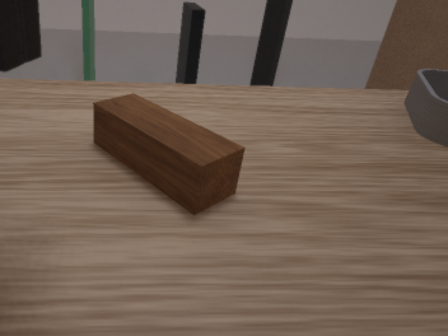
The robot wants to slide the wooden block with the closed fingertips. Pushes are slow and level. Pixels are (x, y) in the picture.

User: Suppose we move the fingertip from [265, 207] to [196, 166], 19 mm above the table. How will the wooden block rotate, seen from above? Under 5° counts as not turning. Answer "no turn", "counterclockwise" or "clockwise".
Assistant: no turn
